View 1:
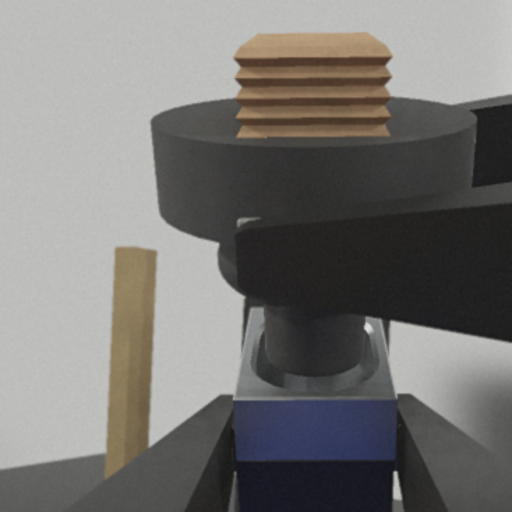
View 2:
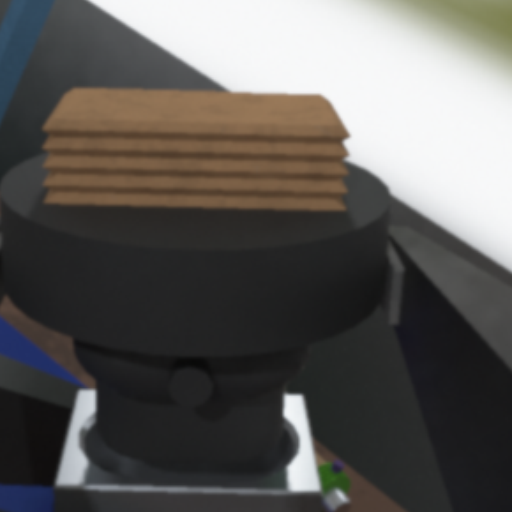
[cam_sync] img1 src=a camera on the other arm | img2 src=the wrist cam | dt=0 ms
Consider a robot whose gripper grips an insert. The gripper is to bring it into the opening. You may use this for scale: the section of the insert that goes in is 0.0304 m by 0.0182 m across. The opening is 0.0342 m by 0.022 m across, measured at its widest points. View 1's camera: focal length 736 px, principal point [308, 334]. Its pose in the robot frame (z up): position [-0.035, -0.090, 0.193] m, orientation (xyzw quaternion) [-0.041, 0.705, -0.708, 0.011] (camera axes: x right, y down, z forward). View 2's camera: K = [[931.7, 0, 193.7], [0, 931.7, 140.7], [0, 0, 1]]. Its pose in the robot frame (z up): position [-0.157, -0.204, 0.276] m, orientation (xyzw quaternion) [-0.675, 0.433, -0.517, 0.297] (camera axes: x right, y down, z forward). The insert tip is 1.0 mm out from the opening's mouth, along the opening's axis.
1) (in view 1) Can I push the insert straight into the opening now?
Yes. It's lined up and straight, so push it straight in.
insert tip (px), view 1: [314, 341]
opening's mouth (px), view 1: [314, 346]
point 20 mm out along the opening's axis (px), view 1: [314, 246]
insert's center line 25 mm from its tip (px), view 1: [314, 214]
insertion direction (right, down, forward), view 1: [0.01, 0.91, 0.42]
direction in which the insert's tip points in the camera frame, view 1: [0.01, 0.91, 0.42]
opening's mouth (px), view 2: [189, 436]
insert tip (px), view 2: [189, 430]
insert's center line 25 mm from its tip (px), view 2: [193, 288]
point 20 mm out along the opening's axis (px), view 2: [192, 323]
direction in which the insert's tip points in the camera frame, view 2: [-0.02, 0.96, 0.26]
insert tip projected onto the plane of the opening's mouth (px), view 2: [189, 436]
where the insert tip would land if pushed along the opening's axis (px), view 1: [314, 346]
